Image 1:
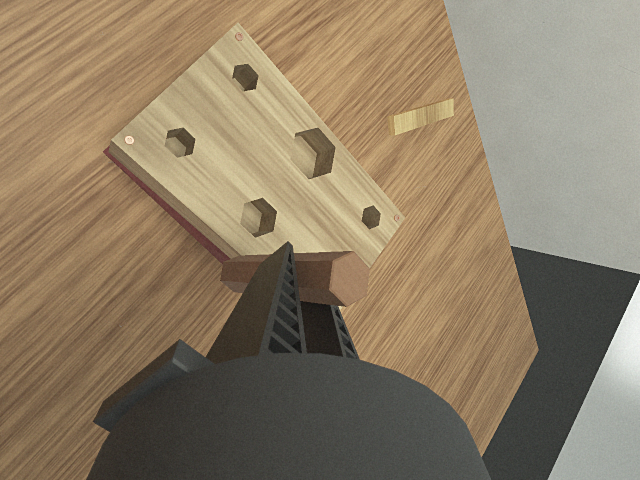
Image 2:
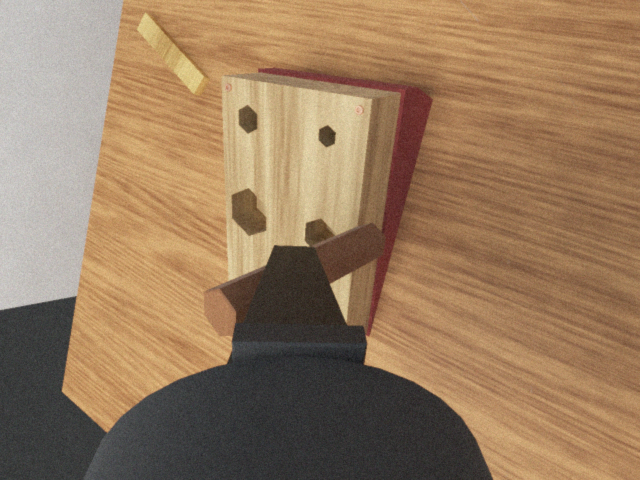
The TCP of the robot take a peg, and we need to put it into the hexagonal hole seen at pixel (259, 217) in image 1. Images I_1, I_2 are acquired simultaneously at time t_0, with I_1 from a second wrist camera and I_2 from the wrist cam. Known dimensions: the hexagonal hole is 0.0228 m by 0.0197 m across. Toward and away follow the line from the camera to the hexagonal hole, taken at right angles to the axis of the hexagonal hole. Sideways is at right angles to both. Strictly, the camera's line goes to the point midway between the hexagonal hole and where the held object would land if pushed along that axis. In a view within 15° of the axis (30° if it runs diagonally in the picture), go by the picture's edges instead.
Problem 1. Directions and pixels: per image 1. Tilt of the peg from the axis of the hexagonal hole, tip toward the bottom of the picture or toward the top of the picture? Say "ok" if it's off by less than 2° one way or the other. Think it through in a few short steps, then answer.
Tip at (236, 273)
50 mm back along its center line: (284, 275)
If it were straight, that would be at (272, 283)
The difference has a component of 8.0 px toward the top of the picture
At about 2.33 px/mm, that's 8.0 / 2.33 = 3.4 mm
Its back end leans asin(3.4 / 50) = 4° that way, so its tip points toward the bottom of the picture
Answer: down
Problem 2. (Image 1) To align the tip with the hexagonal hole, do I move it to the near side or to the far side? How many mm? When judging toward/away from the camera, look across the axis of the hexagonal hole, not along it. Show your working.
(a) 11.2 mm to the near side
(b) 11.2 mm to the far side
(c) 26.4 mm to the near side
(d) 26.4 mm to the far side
Image 1: tip at (236, 273), hexagonal hole at (259, 217)
Image 2: tip at (370, 240), hexagonal hole at (319, 237)
Let g be the gap along the axis, d the offset away from image 1's camera, and s the offset downward in image 1
s ≈ 31.1 mm
In image 1 it looks -15.0 mm out along the axis: 0.35 g + 0.92 d - 0.18 s = -15.0
In image 2 it looks -21.0 mm out along the axis: 0.64 g - 0.09 d - 0.76 s = -21.0
Solving: g = 2.5 mm, d = -11.2 mm
Answer: b
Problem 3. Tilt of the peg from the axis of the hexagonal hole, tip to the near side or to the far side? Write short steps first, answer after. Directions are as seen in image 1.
Tip at (236, 273)
50 mm back along its center line: (284, 275)
If it were straight, that would be at (272, 283)
The difference has a component of 11.9 px to the far side
At about 2.14 px/mm, that's 11.9 / 2.14 = 5.6 mm
Its back end leans asin(5.6 / 50) = 6° that way, so its tip points to the near side
Answer: near side
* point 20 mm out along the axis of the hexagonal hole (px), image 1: (272, 216)
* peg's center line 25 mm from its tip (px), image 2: (341, 254)
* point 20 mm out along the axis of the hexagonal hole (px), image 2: (298, 250)
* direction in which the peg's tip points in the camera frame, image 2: [0.63, -0.26, 0.73]
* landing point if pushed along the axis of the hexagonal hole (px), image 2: (373, 238)
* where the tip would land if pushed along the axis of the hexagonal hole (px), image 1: (234, 273)
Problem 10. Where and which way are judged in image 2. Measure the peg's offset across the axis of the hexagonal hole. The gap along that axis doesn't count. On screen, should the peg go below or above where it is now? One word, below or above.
above
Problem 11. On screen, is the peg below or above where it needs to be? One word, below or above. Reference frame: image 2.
below
